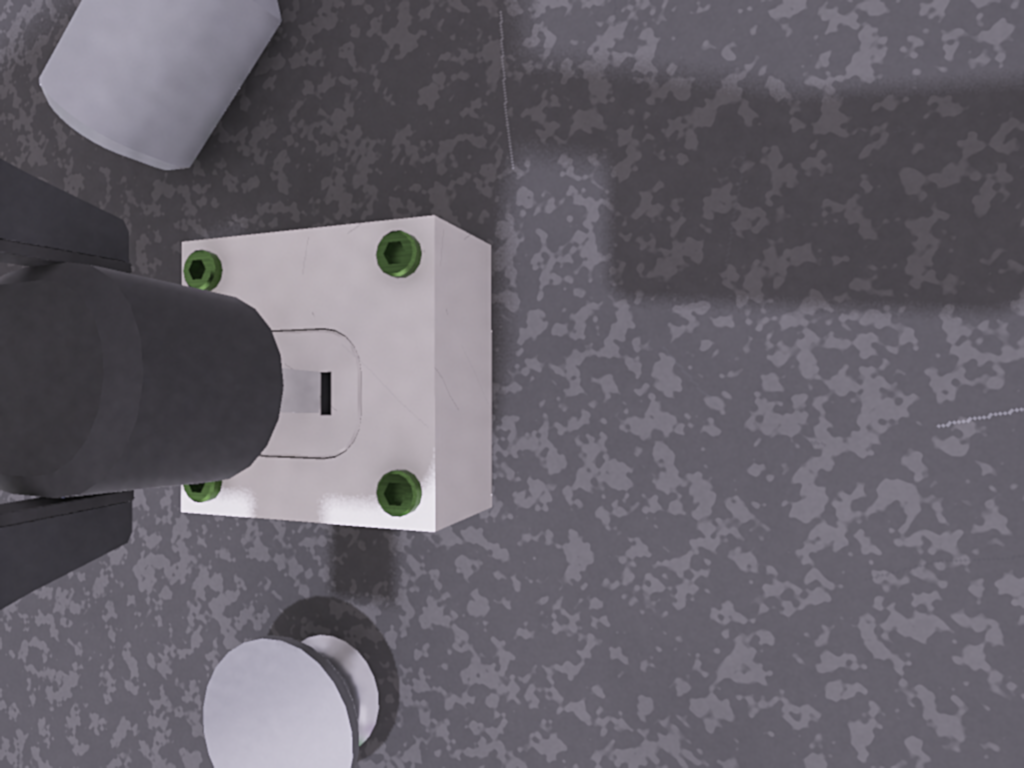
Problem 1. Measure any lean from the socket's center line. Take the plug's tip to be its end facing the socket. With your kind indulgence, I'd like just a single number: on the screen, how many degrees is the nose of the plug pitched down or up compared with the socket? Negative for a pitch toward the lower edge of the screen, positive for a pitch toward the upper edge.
-2.5°
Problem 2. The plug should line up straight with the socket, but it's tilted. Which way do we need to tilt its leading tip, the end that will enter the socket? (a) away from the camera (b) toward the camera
a
